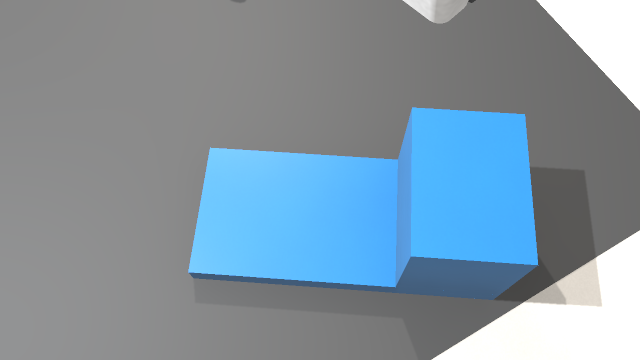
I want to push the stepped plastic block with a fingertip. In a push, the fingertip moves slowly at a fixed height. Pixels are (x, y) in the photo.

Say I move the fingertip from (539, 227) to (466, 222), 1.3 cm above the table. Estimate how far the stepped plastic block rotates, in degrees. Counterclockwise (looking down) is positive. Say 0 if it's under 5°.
0
